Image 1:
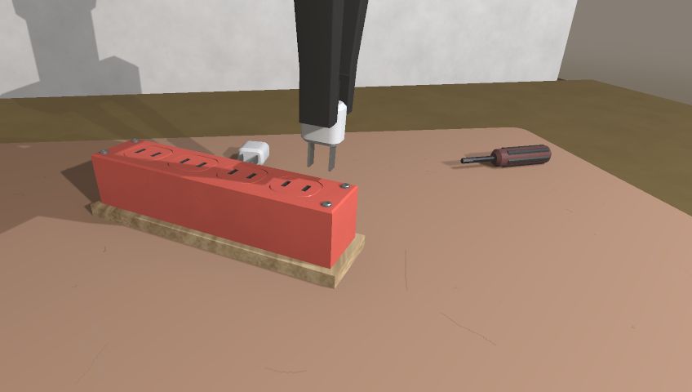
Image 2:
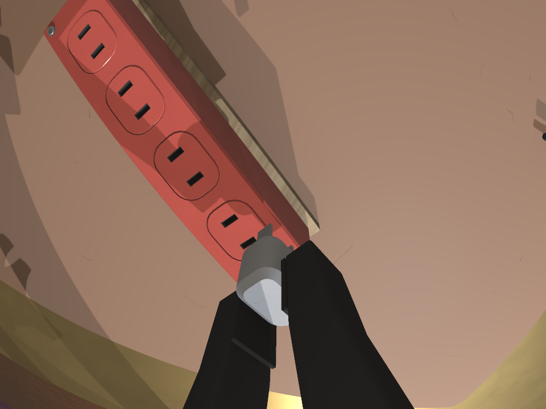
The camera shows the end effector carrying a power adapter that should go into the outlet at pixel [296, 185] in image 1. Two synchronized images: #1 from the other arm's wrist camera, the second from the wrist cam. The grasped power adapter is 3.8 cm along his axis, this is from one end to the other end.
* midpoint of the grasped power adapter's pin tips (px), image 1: (320, 167)
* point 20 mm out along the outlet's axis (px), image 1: (295, 151)
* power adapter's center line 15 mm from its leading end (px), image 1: (322, 142)
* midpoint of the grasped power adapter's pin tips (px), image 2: (276, 239)
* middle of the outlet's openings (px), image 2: (239, 232)
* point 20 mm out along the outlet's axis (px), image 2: (230, 256)
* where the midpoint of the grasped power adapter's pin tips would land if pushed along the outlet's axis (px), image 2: (276, 230)
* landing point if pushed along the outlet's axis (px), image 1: (320, 180)

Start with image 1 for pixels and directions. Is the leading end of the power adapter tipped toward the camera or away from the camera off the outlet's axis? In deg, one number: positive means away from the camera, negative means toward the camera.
0

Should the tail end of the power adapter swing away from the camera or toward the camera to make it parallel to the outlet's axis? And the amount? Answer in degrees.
0 degrees

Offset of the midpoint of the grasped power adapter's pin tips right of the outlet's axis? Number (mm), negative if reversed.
+14

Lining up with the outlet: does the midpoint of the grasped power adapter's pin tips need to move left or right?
left

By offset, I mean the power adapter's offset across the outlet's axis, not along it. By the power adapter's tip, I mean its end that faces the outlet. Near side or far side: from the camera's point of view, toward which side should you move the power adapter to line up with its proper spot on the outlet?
Near side

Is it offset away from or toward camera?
Away

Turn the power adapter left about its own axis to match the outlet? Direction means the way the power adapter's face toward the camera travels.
yes

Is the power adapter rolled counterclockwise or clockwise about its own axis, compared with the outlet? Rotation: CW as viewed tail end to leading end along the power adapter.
counterclockwise

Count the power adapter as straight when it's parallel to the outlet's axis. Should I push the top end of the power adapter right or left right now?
Left

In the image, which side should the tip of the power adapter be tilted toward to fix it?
Right

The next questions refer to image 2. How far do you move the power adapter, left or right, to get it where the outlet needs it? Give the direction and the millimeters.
15 mm left

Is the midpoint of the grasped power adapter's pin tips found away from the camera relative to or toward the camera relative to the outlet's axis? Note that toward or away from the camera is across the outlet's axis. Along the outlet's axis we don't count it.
toward

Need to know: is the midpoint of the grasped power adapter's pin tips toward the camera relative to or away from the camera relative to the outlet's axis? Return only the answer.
toward
